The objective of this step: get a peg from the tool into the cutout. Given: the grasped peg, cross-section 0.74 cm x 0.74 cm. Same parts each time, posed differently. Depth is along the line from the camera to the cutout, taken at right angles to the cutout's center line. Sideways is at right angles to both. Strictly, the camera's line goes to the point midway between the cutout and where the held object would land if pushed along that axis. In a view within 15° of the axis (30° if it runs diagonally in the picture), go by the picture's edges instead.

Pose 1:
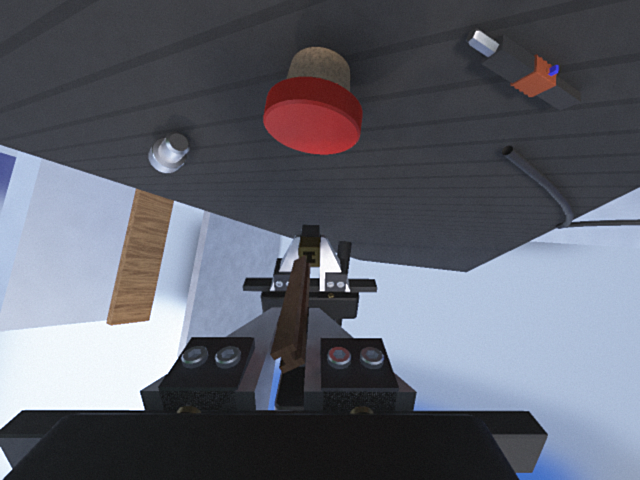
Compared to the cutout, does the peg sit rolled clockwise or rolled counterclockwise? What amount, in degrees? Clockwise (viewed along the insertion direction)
counterclockwise, 28°
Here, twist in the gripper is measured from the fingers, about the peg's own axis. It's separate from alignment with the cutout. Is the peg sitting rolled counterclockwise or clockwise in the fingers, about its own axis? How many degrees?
counterclockwise, 28°
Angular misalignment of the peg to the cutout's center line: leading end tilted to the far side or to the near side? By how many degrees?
far side, 4°
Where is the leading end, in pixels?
x=302, y=263

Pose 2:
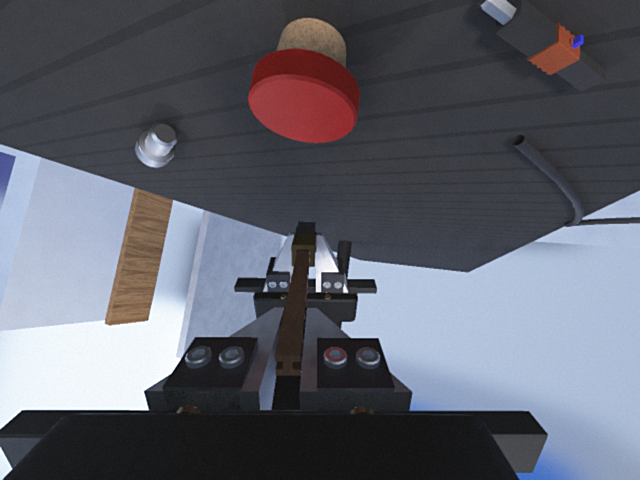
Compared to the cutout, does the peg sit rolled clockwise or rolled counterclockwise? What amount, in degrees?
0°
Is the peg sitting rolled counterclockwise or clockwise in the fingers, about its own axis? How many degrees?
0°
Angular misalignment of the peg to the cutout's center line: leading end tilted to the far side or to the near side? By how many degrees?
0°
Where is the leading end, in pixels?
x=303, y=256

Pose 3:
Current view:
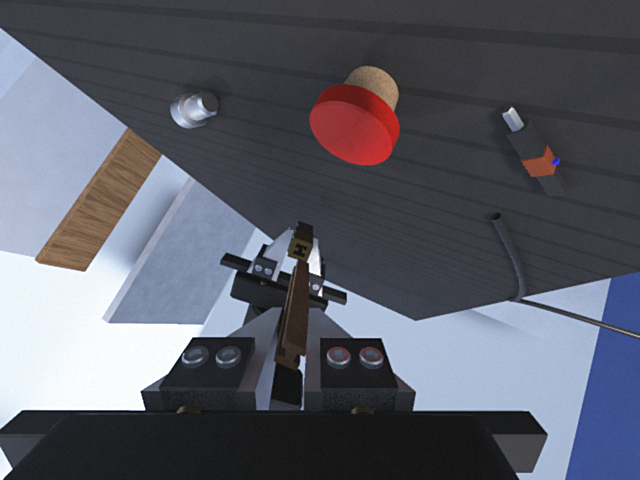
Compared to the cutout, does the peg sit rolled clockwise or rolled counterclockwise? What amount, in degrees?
clockwise, 7°
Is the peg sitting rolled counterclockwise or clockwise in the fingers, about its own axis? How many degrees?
clockwise, 27°
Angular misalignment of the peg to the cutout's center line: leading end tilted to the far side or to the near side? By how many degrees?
far side, 4°
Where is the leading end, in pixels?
x=301, y=266

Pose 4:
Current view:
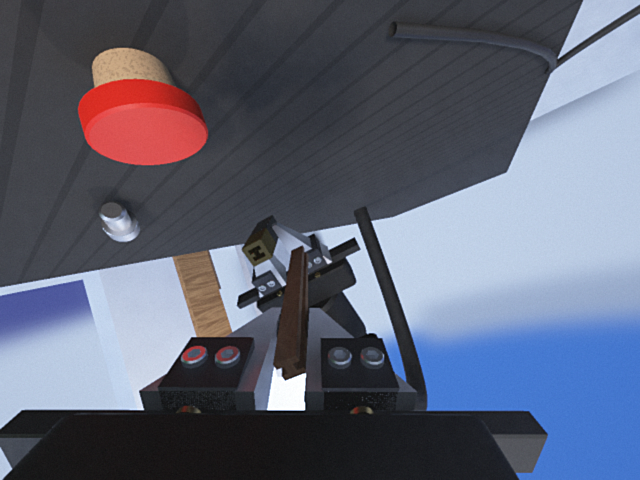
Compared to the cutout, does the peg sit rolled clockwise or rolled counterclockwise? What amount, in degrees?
clockwise, 3°
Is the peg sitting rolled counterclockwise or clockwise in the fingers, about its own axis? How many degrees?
counterclockwise, 26°
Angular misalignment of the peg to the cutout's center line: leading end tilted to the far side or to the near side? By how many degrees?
0°
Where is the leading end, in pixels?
x=299, y=252

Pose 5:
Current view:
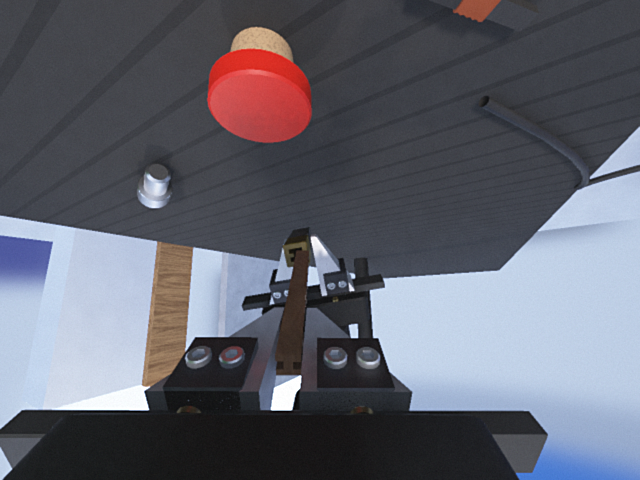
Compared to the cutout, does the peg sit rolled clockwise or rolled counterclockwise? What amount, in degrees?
clockwise, 11°
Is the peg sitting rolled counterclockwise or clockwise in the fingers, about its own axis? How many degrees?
0°
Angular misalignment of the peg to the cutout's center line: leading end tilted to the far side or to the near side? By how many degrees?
near side, 6°
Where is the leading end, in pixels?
x=302, y=256

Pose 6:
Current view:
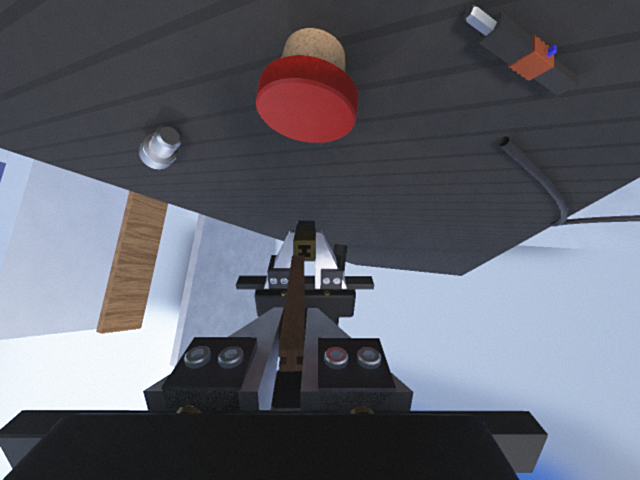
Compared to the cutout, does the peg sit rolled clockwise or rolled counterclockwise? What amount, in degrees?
0°
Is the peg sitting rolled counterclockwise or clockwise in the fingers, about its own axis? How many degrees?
0°
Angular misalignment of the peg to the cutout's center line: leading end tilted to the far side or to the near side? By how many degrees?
far side, 2°
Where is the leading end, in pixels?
x=298, y=261

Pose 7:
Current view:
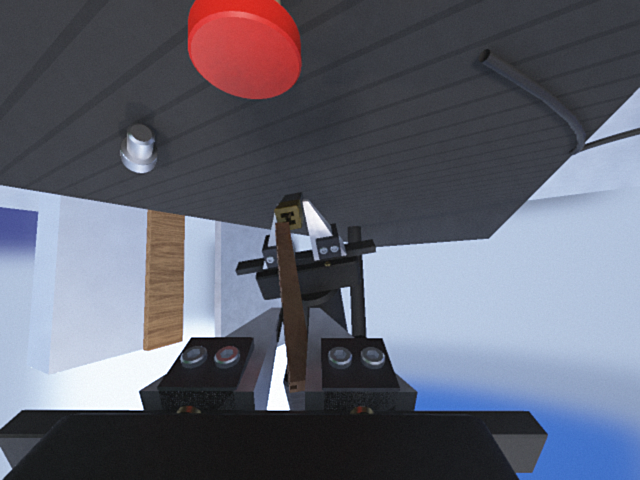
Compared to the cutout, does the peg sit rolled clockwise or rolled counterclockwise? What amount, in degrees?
clockwise, 14°
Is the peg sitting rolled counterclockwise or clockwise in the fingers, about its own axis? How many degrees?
clockwise, 5°
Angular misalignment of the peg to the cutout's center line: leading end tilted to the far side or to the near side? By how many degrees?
near side, 15°
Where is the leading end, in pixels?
x=281, y=227

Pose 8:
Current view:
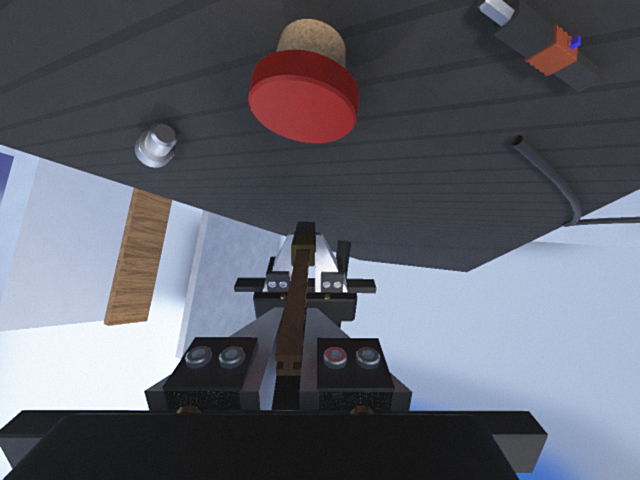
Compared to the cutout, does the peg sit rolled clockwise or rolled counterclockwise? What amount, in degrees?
0°
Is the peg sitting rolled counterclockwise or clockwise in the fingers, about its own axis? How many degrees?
0°
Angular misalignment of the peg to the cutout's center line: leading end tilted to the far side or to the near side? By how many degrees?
0°
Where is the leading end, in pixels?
x=302, y=256
